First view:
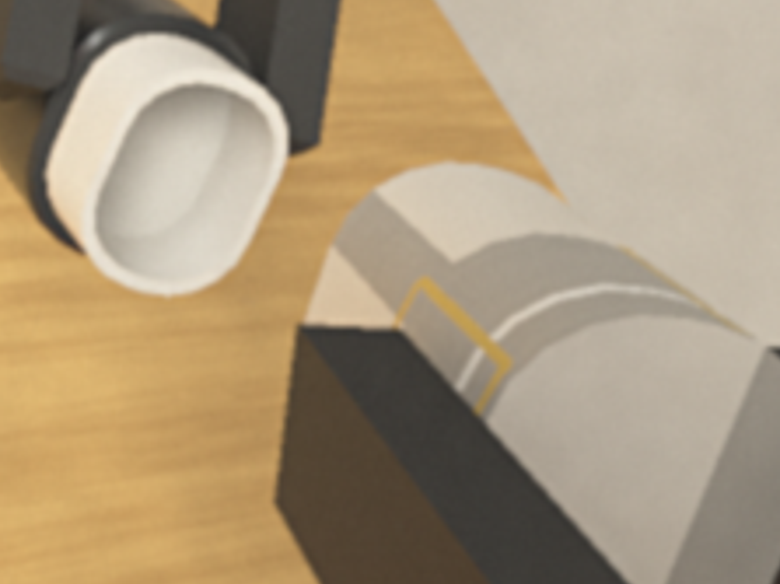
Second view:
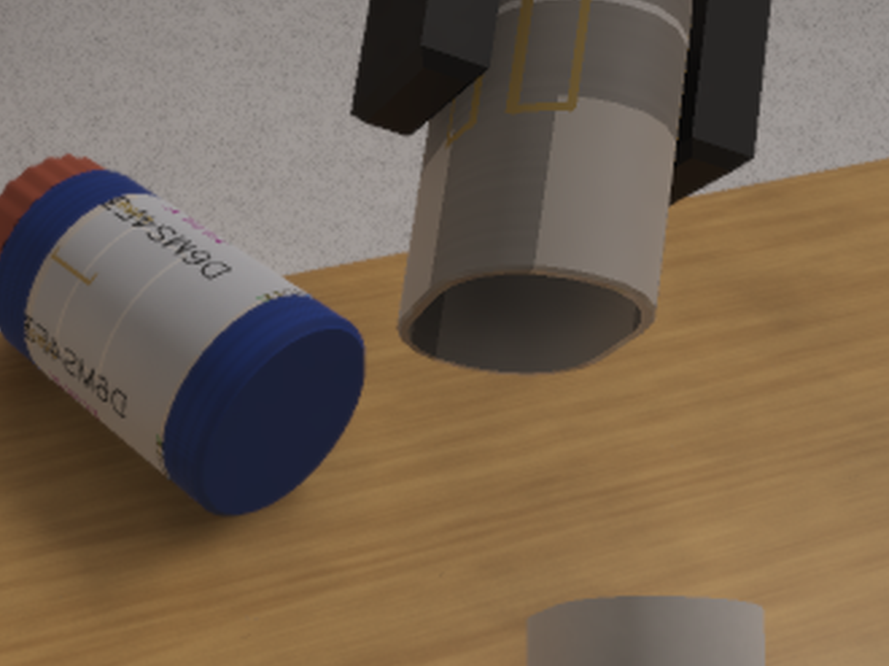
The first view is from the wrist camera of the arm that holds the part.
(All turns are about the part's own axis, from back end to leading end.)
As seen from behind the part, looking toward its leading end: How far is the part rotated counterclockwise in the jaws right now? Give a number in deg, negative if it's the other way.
-11

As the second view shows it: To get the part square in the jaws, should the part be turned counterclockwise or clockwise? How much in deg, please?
Clockwise, 11 deg

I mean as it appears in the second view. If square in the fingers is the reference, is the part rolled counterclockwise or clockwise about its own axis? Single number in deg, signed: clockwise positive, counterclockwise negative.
-11

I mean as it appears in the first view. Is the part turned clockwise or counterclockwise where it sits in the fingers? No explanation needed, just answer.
Clockwise
